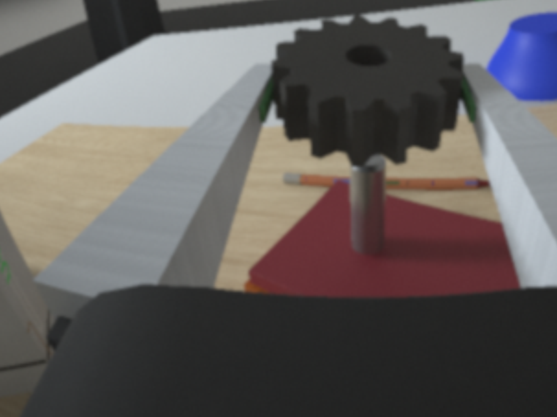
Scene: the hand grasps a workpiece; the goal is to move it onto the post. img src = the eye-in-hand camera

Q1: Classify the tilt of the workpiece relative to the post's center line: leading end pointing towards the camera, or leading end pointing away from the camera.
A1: away
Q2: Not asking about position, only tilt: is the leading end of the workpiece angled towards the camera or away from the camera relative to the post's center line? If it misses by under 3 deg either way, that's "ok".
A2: away
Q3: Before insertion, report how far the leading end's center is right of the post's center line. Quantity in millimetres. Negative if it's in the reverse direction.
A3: -0.4
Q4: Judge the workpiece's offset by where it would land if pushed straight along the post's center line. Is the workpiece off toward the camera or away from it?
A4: toward
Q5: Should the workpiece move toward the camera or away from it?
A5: away
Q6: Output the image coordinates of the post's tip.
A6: x=368, y=158
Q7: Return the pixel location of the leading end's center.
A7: x=367, y=107
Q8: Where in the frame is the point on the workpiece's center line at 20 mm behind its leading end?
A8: x=368, y=55
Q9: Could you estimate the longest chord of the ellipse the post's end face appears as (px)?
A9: 26 px
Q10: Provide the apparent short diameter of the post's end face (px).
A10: 14 px
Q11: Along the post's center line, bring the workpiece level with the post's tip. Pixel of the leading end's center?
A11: x=367, y=172
